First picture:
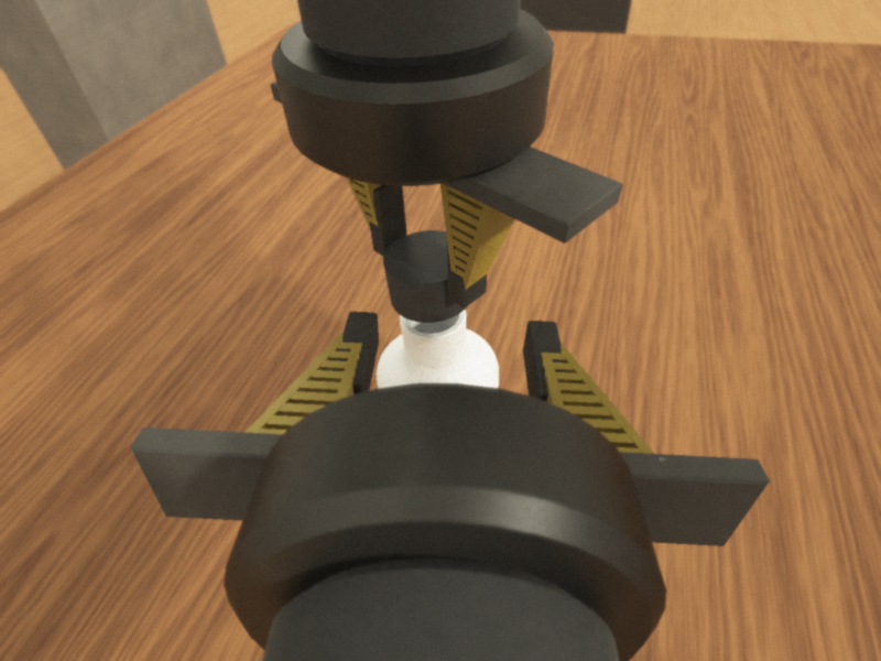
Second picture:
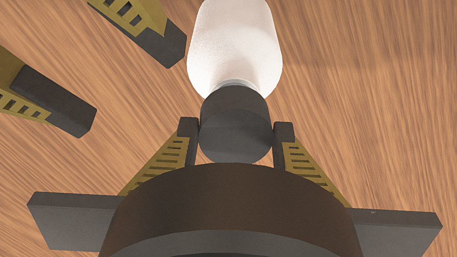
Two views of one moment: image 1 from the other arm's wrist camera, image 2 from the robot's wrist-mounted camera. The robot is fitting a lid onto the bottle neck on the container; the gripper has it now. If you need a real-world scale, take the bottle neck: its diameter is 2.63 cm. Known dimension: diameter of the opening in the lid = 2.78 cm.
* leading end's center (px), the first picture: [431, 294]
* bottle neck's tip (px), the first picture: [432, 314]
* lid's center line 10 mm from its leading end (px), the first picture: [429, 274]
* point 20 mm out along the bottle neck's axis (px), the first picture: [429, 275]
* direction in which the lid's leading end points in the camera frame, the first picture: [0.08, 0.71, 0.70]
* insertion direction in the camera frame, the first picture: [0.05, 0.70, 0.72]
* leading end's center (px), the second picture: [234, 114]
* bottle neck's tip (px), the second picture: [234, 101]
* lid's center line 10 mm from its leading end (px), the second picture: [235, 127]
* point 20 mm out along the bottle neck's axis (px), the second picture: [234, 127]
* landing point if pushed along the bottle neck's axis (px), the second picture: [234, 102]
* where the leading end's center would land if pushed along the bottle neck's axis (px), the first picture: [433, 313]
